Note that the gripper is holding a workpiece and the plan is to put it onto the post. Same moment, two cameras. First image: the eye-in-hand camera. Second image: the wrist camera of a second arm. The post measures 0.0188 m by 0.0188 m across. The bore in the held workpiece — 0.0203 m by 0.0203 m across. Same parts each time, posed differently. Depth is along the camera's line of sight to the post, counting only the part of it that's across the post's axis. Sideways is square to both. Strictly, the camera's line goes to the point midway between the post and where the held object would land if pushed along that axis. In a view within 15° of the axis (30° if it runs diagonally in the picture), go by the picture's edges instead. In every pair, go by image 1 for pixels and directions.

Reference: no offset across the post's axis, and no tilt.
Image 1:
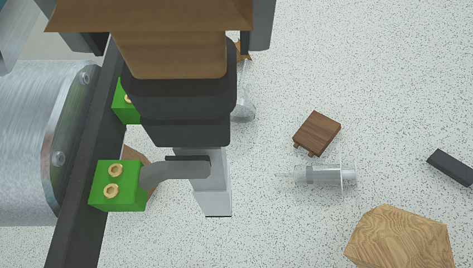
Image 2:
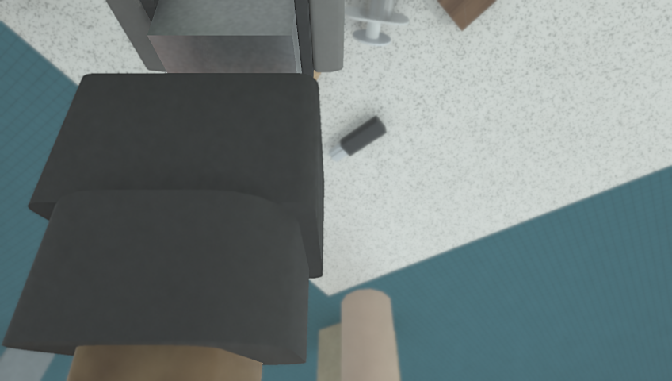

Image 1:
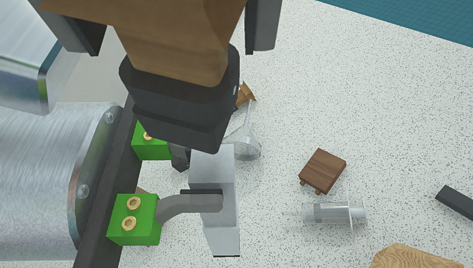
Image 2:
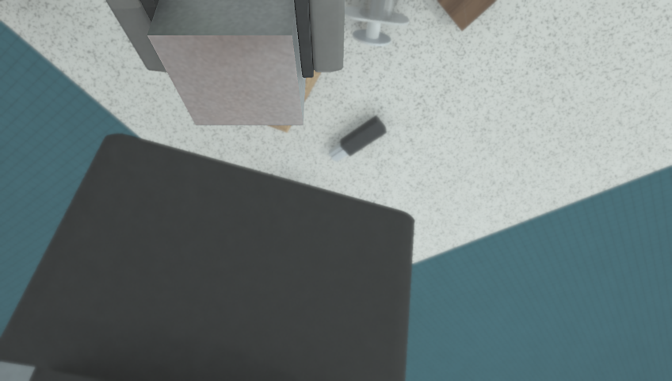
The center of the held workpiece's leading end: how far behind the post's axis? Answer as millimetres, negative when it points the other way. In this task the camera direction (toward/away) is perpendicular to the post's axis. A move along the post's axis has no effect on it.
7.2
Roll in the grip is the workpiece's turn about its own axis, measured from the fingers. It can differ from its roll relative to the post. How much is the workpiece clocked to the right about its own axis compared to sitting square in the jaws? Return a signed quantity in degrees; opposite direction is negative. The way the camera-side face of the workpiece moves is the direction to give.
-17.5
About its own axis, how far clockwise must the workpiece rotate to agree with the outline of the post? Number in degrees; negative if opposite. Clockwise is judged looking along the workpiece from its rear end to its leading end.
-17.5
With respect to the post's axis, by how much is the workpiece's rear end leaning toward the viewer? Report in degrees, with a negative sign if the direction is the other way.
8.5
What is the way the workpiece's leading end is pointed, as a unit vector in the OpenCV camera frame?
[0.00, 0.46, 0.89]

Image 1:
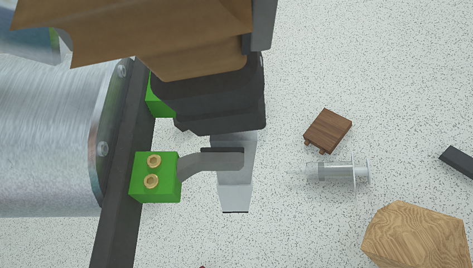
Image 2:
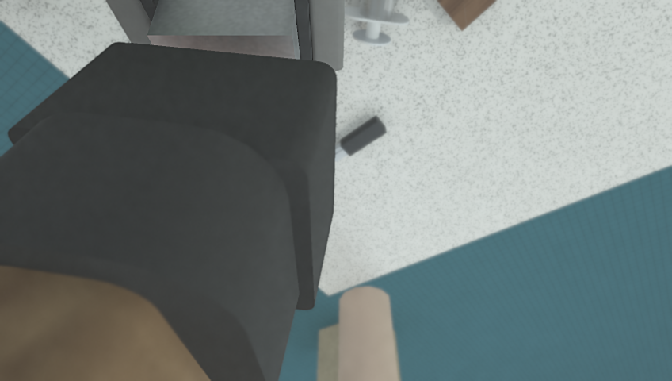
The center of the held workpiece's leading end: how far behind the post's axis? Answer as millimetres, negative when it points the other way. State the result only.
2.1
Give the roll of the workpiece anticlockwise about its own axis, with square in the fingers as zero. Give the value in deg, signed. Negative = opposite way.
1.2
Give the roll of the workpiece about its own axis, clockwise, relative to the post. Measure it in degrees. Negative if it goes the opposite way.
0.0
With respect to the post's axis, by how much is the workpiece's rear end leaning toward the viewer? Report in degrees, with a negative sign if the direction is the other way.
8.7
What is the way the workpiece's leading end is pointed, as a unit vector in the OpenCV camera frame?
[0.26, 0.30, 0.92]

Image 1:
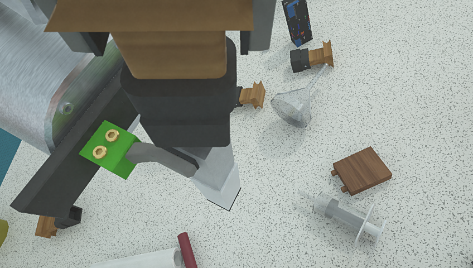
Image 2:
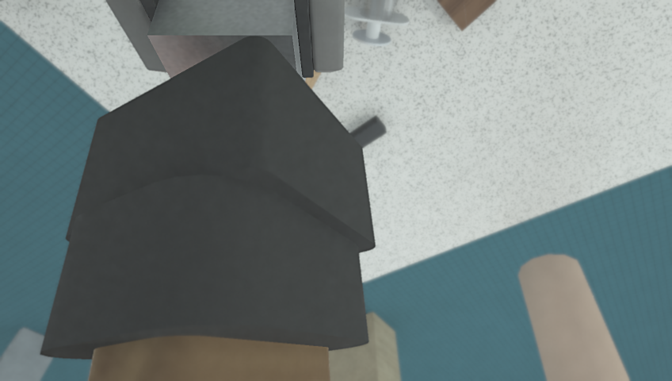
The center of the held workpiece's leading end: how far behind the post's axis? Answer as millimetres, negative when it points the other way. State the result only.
1.4
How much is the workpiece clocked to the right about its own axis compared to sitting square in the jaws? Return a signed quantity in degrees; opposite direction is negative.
0.0
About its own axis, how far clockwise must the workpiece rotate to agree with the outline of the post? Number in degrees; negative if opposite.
27.7
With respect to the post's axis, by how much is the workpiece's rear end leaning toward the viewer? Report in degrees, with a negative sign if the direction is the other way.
-2.9
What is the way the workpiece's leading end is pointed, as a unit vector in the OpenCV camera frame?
[0.00, 0.46, 0.89]
